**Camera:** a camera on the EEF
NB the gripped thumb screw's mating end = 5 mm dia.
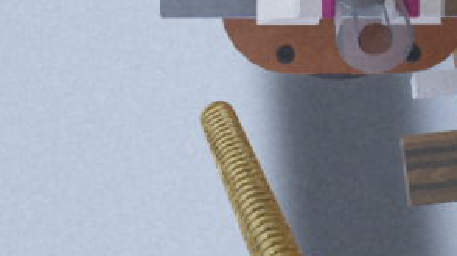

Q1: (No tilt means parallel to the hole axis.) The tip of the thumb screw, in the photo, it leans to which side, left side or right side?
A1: left
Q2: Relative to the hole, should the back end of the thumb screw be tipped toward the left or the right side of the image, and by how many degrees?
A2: Toward the left side, 21 degrees
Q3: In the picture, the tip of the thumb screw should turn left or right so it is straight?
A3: right
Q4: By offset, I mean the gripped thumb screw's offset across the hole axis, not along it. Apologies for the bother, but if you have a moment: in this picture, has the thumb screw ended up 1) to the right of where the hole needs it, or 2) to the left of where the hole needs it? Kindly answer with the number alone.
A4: 2
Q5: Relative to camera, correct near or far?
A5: Near
